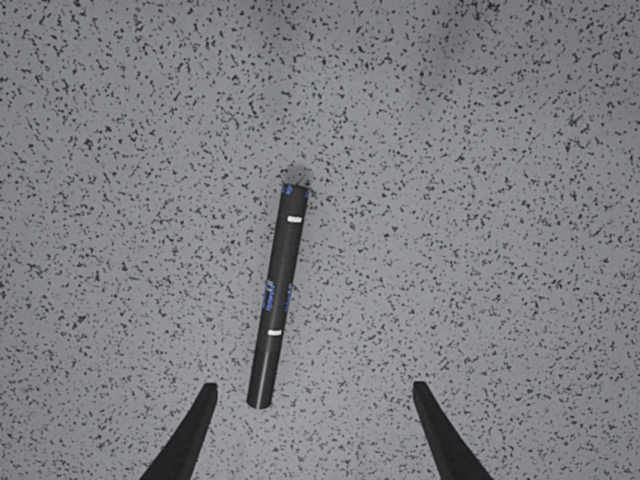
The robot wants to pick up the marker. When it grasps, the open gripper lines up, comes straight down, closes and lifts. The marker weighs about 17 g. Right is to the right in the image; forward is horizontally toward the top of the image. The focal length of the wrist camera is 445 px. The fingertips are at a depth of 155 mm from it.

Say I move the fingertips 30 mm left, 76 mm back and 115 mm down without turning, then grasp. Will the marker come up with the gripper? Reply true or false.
true
